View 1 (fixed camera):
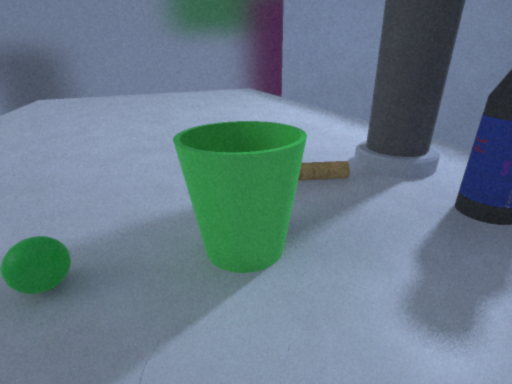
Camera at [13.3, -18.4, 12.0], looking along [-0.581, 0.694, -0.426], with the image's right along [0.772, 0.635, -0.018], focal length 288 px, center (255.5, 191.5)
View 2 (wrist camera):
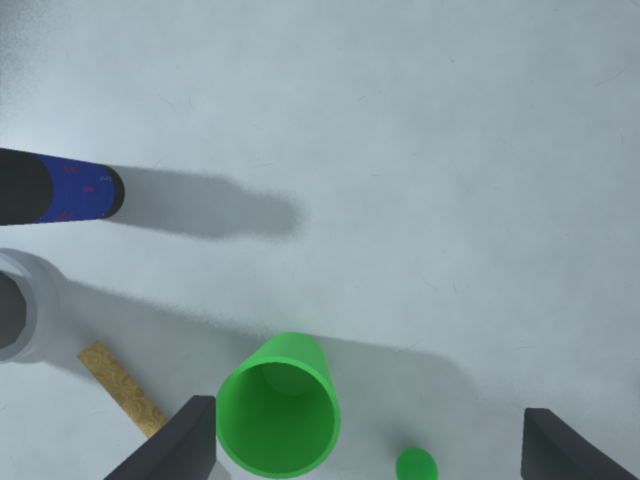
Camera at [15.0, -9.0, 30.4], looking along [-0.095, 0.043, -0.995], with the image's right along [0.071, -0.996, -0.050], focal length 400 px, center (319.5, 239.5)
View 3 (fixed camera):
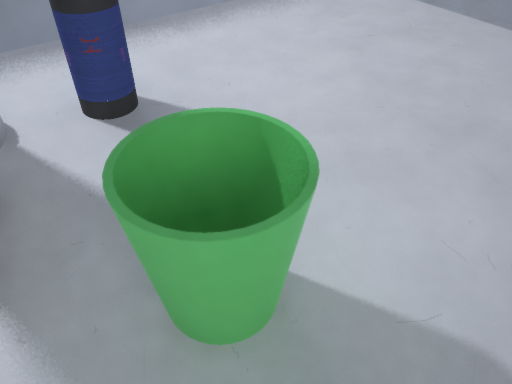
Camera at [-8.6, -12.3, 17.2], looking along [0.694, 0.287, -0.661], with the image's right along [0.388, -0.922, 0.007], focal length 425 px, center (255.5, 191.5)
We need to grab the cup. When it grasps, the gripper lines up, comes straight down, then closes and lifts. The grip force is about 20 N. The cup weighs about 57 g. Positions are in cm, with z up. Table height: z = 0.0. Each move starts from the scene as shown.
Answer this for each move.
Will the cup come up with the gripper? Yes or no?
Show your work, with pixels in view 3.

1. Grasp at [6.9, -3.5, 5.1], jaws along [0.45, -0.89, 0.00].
Open fingertips: [112, 143] and [312, 137]
Their height above the table: 5.1 cm
Way in: clear.
Between the pads: nothing. They close 0.6 cm to the side of it.
Answer: No

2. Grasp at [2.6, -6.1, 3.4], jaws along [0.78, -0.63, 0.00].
Open fingertips: [108, 278] and [316, 199]
Their height above the table: 3.4 cm
Way in: clear.
The fingers overlap it by 4.5 cm from their tips.
Width at the pads: 6.9 cm
Once gripped, the pads press on it about 5° from head-on.
Weight: about 57 g
Center of mass: [218, 241], 0.5 cm horizontally from the middle of where it's gripped
The pads can hold that.
Answer: Yes

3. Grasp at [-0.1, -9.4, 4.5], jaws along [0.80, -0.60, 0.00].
Open fingertips: [134, 361] and [377, 241]
Their height above the table: 4.5 cm
Way in: clear.
The fingers overlap it by 3.4 cm from their tips.
They meet a corner or a slope.
That's too steep for friction to hold.
Answer: No

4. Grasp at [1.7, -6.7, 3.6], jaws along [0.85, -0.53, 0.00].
Open fingertips: [108, 313] and [314, 206]
Their height above the table: 3.6 cm
Way in: clear.
The fingers overlap it by 4.4 cm from their tips.
Width at the pads: 7.0 cm
Once gripped, the pads press on it about 5° from head-on.
Weight: about 57 g
Center of mass: [218, 241], 0.7 cm horizontally from the middle of where it's gripped
The pads can hold that.
Answer: Yes

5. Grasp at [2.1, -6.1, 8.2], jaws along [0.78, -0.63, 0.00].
Open fingertips: [63, 200] and [325, 120]
Their height above the table: 8.2 cm
Way in: clear.
Between the pads: nothing. They close 0.2 cm short of it.
Answer: No
